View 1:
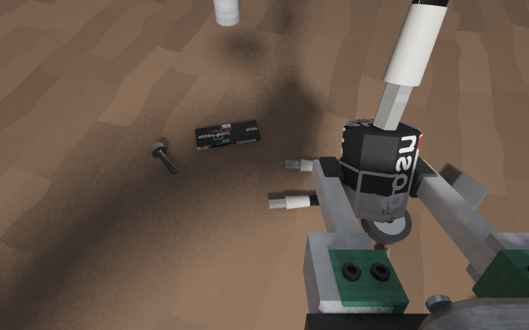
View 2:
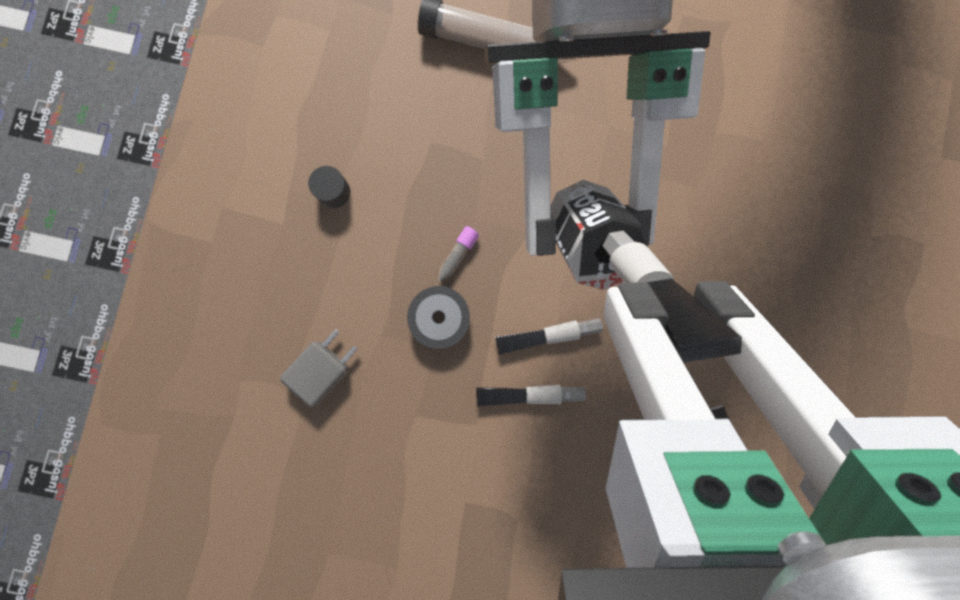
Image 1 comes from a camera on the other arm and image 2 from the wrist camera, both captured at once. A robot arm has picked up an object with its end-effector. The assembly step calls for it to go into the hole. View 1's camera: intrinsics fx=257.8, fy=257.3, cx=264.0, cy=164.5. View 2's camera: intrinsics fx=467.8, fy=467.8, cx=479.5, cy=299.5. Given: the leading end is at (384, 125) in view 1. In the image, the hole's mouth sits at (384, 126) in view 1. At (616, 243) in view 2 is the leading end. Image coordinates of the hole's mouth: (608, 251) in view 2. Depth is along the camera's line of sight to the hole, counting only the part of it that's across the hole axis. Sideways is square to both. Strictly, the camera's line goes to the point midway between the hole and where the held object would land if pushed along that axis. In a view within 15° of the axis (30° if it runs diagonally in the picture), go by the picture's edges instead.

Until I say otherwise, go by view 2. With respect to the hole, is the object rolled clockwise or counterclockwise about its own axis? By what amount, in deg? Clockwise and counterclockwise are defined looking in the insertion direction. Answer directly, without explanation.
Counterclockwise, 7°

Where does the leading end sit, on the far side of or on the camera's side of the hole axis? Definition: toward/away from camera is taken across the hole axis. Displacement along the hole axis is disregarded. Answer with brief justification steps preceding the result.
View 2: leading end at (616, 243), hole at (608, 251)
View 1: leading end at (384, 125), hole at (384, 126)
Let g be the gap along the axis, d the offset away from view 2's camera, and s the offset to the right in view 2
s ≈ 4.4 mm
In view 2 it looks -1.3 mm out along the axis: 0.58 g + 0.81 d - 0.02 s = -1.3
In view 1 it looks 0.2 mm out along the axis: 0.98 g + 0.1 d - 0.17 s = 0.2
Solving: g = 1.2 mm, d = -2.4 mm
Answer: Camera's side

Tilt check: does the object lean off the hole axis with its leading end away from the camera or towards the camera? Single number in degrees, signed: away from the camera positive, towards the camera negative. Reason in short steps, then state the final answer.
Leading end at (616, 243)
50 mm back along its center line: (660, 292)
If it were straight, that would be at (671, 317)
The difference has a component of 24.4 px towards the camera
At about 2.38 px/mm, that's 24.4 / 2.38 = 10.3 mm
Its back end leans asin(10.3 / 50) = 12° that way, so its leading end points away from the camera
Answer: +12
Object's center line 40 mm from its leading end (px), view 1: (422, 22)
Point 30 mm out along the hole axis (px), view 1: (396, 54)
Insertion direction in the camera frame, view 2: [-0.11, -0.57, 0.82]
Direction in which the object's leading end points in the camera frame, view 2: [0.00, -0.41, 0.91]
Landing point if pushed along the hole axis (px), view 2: (615, 241)
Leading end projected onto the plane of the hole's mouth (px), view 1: (383, 128)

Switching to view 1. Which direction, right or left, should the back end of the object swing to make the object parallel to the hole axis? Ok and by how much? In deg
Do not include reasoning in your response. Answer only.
Left, 10°

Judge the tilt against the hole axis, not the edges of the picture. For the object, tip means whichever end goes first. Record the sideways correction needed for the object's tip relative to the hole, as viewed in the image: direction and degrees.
Right, 10°

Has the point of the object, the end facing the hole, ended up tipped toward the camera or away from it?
Away from it

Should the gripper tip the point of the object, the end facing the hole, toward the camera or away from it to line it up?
Toward the camera
